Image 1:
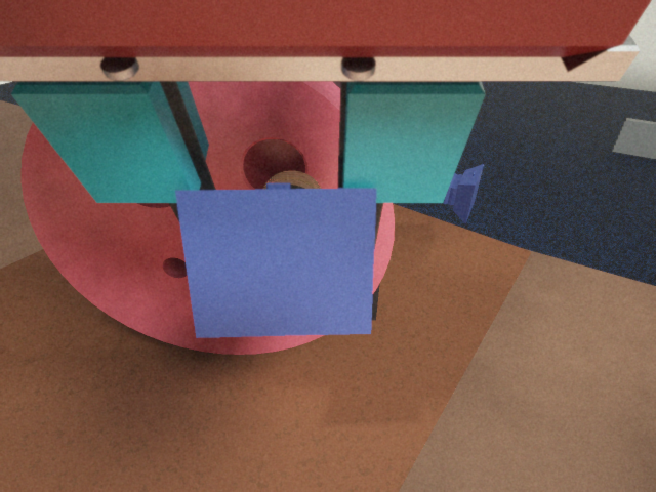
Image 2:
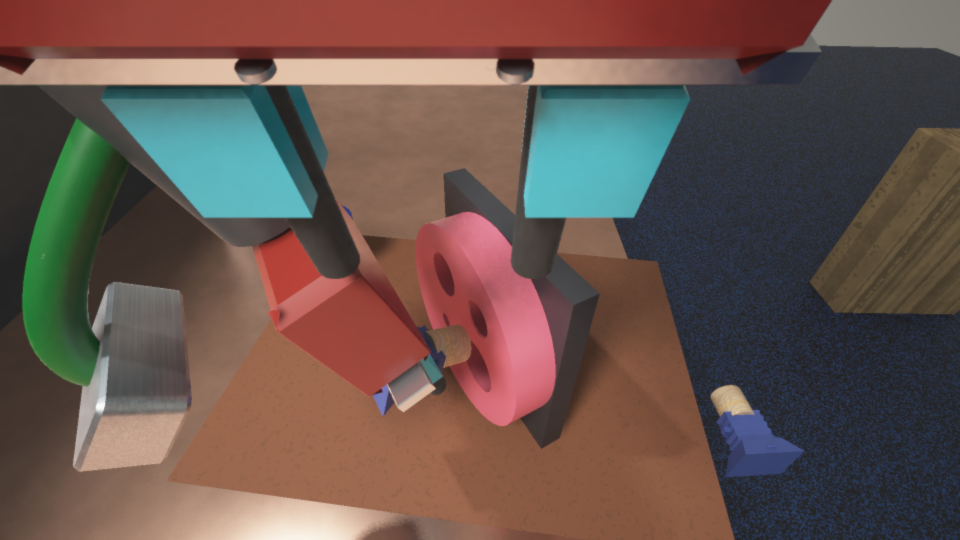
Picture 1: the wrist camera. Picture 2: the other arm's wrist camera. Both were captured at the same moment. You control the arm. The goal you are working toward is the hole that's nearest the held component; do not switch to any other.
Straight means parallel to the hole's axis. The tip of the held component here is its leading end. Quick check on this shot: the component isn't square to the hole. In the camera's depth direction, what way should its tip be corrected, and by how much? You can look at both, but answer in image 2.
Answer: Toward the camera, 14°
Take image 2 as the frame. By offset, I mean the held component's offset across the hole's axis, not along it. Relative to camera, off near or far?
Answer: Near
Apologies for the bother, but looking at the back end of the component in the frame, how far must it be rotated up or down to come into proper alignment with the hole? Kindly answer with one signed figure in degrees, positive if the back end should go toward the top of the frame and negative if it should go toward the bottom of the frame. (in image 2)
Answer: -8°
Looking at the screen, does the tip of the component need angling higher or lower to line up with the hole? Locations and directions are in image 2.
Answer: Higher
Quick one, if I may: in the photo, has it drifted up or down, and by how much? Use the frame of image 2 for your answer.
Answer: Down, 9 mm
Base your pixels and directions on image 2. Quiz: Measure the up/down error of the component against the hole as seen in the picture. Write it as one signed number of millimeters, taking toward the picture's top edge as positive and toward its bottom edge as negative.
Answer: -9 mm
